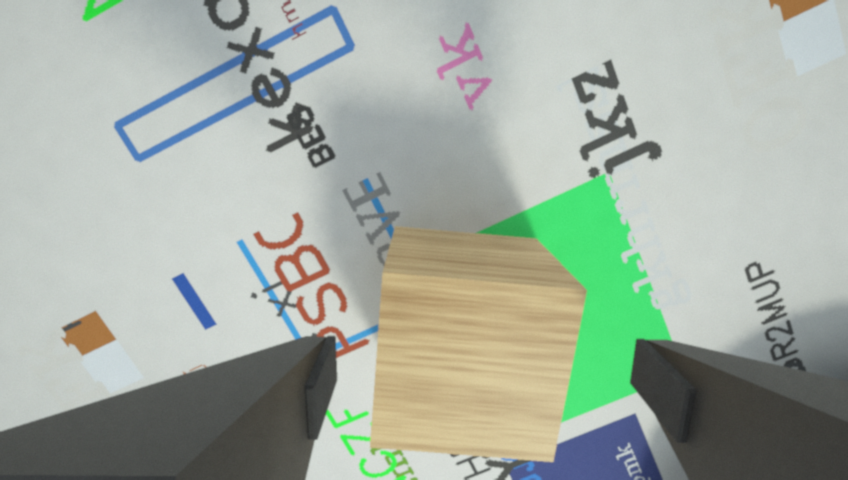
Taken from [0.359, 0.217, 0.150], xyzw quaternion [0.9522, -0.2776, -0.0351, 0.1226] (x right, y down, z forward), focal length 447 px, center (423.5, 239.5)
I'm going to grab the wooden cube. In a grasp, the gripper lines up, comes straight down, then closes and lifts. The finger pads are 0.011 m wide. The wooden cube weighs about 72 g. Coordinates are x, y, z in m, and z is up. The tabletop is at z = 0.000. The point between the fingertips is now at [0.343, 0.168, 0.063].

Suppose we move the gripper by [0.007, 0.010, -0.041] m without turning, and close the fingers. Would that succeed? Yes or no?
Yes
